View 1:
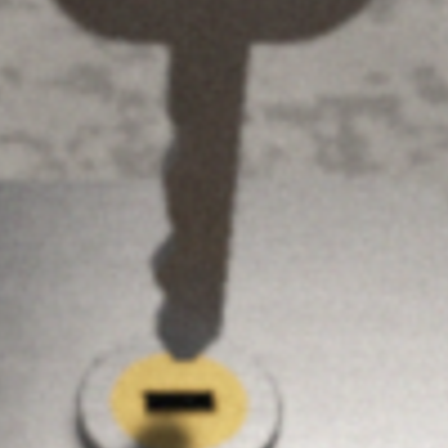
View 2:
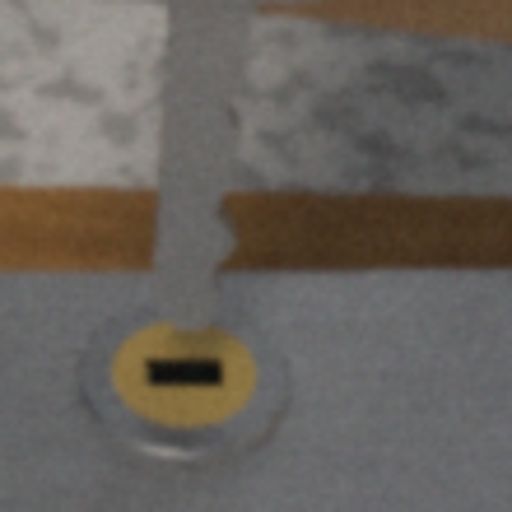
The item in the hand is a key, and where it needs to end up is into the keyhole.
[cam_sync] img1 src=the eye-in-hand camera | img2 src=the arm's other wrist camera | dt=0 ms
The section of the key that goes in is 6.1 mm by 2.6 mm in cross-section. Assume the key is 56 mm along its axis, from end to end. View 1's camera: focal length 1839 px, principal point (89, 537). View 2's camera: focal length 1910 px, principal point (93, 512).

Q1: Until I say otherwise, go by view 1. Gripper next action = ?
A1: It's lined up and straight, so push it straight in.
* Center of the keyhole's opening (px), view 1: (179, 402)
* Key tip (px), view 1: (182, 350)
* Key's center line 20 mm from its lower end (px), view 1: (196, 165)
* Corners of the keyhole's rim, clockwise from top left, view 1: (141, 389), (215, 389), (217, 415), (142, 415)
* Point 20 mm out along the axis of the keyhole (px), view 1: (193, 228)
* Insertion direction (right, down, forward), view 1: [-0.02, 0.63, 0.78]
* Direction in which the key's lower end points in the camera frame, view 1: [-0.02, 0.63, 0.78]
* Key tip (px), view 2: (189, 319)
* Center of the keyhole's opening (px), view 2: (184, 372)
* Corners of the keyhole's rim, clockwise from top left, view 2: (145, 359), (221, 359), (223, 386), (146, 386)
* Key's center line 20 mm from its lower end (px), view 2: (204, 126)
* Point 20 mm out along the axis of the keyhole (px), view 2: (198, 192)
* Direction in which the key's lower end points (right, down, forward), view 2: [-0.02, 0.63, 0.78]
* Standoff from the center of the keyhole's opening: 6.4 mm
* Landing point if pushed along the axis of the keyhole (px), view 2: (185, 372)
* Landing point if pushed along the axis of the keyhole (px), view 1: (178, 402)
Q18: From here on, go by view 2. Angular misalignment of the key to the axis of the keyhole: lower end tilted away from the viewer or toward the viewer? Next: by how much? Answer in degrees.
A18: 0 degrees
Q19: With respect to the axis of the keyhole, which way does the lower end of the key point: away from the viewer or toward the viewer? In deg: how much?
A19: 0 degrees
